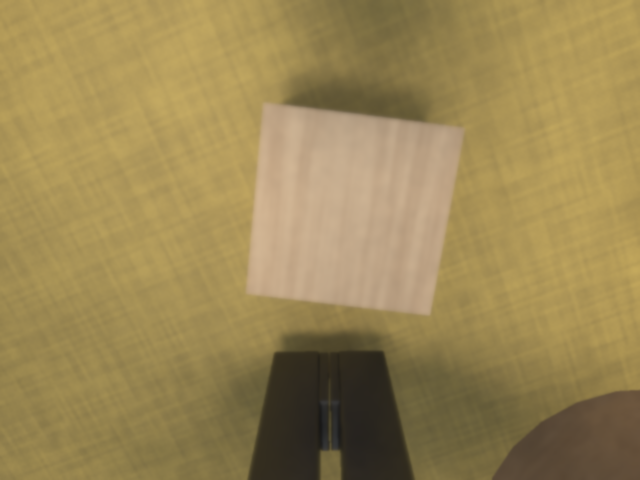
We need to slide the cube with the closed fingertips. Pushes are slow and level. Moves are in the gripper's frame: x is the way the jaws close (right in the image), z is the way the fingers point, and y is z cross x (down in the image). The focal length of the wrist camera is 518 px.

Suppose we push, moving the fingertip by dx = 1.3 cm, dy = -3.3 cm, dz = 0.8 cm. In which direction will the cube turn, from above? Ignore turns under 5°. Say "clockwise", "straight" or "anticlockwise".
anticlockwise

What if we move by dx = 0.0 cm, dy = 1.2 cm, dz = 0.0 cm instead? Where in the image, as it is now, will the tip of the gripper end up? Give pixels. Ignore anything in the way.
(329, 415)

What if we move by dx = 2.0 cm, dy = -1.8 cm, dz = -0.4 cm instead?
(432, 320)

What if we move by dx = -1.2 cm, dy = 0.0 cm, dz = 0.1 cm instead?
(275, 371)

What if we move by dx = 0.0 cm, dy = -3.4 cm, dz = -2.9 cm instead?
(328, 337)
